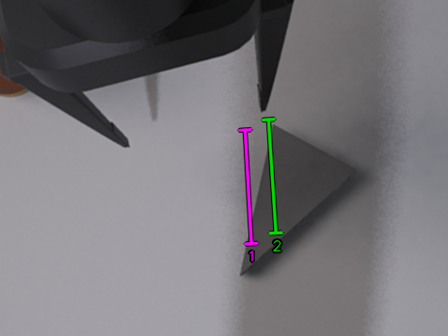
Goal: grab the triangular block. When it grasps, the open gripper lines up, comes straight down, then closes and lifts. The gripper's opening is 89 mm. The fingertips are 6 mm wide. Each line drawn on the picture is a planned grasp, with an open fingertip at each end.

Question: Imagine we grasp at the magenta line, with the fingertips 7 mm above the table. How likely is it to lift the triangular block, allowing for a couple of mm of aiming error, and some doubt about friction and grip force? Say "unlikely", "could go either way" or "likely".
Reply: unlikely
